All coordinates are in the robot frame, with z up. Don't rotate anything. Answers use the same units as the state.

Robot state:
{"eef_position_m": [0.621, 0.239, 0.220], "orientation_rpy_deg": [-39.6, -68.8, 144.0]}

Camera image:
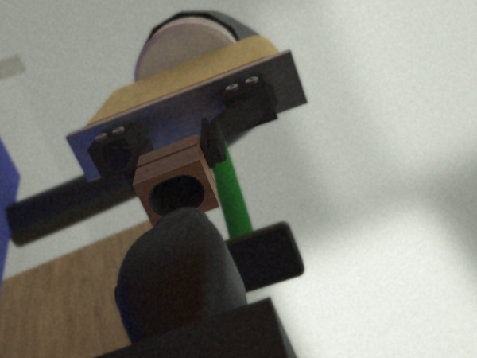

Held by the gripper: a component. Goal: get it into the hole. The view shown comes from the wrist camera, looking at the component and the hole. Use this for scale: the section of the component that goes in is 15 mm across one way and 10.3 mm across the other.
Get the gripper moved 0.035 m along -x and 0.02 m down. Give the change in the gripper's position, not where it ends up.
[-0.035, 0.000, -0.020]
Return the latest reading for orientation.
[-39.6, -68.8, 144.0]
